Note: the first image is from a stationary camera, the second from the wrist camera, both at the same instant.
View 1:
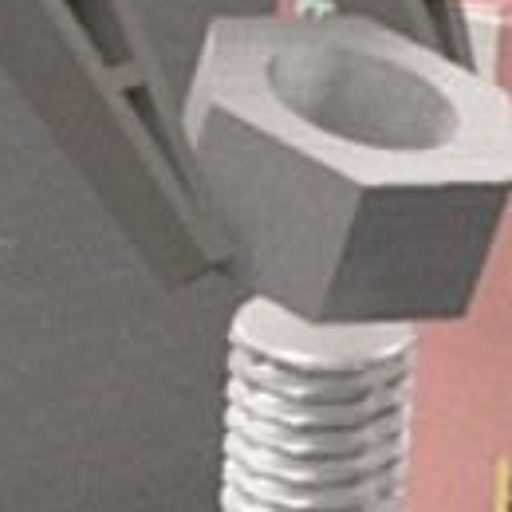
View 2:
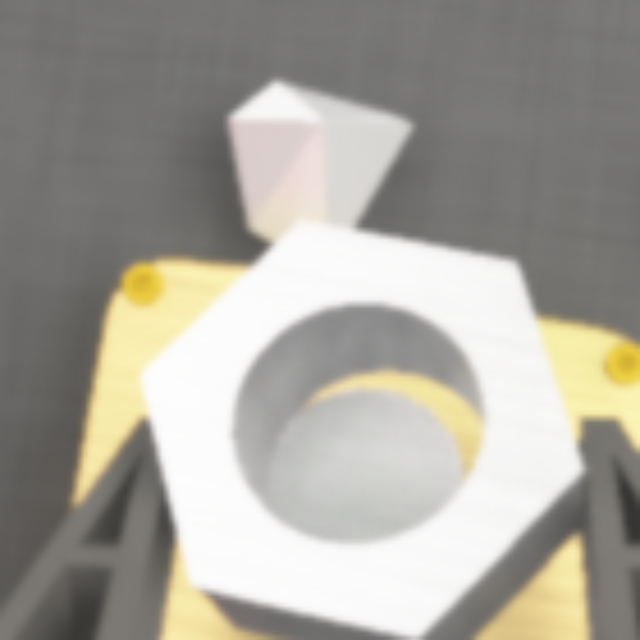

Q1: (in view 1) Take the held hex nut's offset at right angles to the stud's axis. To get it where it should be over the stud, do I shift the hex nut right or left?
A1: right
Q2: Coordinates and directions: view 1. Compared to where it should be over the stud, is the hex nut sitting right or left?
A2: left
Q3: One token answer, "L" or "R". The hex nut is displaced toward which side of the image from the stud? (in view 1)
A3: L
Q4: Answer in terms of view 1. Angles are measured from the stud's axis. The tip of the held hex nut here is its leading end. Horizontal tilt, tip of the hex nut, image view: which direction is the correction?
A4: Right
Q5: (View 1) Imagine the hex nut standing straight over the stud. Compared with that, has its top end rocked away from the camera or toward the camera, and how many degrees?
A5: Toward the camera, 6.0 degrees.
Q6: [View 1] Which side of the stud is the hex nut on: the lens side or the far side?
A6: the lens side
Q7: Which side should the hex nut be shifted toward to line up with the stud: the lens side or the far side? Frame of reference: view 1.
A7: the far side
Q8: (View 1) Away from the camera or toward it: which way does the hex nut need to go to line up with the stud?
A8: away
